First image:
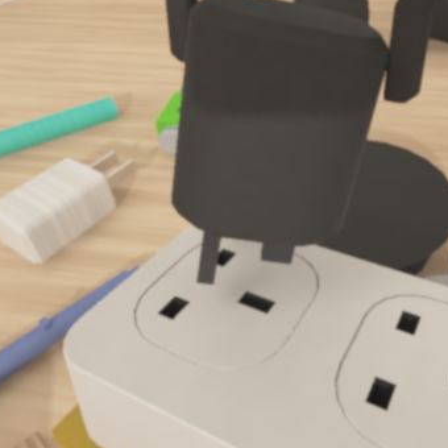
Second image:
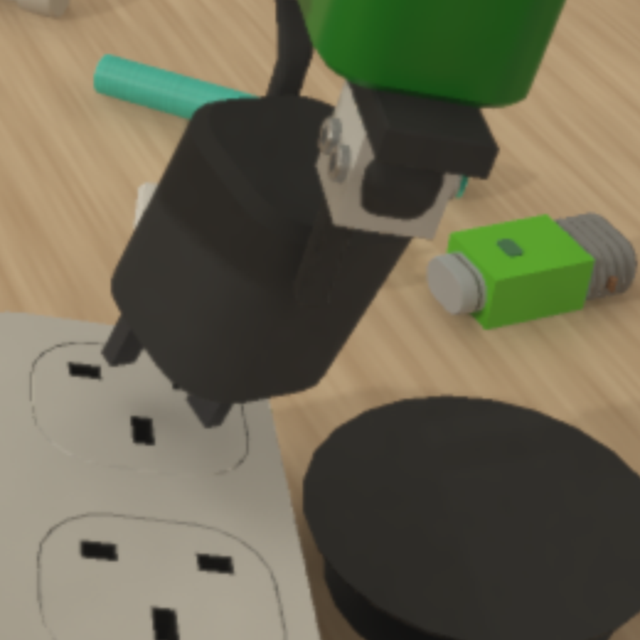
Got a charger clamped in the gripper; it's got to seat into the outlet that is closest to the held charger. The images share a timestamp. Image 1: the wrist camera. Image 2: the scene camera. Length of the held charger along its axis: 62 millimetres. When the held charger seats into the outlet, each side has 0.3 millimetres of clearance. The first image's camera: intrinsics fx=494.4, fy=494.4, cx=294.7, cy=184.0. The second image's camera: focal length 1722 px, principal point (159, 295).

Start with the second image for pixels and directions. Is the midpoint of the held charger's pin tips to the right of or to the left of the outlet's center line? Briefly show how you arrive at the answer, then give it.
Tip at (183, 386), outlet at (139, 406)
Gap along the axis ≈ 7.0 mm
Pushed straight in, it lands at (175, 413)
Its miss has a component of 35.7 px to the right
Scale that way ≈ 4.9 px/mm
Offset = 35.7 / 4.9 = 7.3 mm
Answer: Right
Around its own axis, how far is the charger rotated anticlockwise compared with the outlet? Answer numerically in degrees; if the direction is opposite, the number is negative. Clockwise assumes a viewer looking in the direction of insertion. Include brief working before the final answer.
Across its tip, its midline runs from (155, 345) to (212, 429)
Matched to the outlet, that would run from (180, 347) to (186, 428)
So it's rolled about 29° anticlockwise
Answer: 29
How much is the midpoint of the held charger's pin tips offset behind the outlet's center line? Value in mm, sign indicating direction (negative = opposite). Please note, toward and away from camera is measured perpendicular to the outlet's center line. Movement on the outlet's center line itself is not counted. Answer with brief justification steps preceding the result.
The second image: tip at (183, 386), outlet at (139, 406)
The first image: tip at (247, 255), outlet at (231, 292)
Let g be the gap along the axis, d the offset away from the second image's camera, and s the offset to the right in the second image
s ≈ 7.3 mm
In the second image it looks 6.4 mm out along the axis: 0.79 g + 0.61 d - 0.01 s = 6.4
In the first image it looks 4.6 mm across the axis (right is positive): -0.65 d + 0.76 s = 4.6
Solving: g = 7.1 mm, d = 1.5 mm
Answer: 1.5
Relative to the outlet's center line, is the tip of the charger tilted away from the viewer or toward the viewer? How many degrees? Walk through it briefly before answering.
If it were straight, the charger would be seen about 54° from end-on
It's seen about 50° from end-on
Its tail end leans 54 - 50 = 4° toward the viewer, so its tip points away from the viewer
Answer: Away, 4°
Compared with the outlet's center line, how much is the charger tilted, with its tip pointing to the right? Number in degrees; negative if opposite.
-10
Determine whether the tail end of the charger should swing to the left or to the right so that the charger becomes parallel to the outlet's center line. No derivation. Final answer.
Left
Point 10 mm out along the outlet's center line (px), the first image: (229, 262)
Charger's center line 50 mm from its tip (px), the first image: (282, 66)
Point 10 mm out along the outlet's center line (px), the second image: (151, 368)
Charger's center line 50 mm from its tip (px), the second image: (286, 205)
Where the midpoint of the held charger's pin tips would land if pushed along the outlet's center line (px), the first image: (247, 276)
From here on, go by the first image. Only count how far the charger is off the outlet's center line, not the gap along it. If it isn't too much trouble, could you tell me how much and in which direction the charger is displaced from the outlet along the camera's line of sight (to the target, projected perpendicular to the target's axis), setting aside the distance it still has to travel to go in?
5.9 mm away from the camera
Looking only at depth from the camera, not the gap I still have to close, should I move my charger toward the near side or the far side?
Toward the near side.
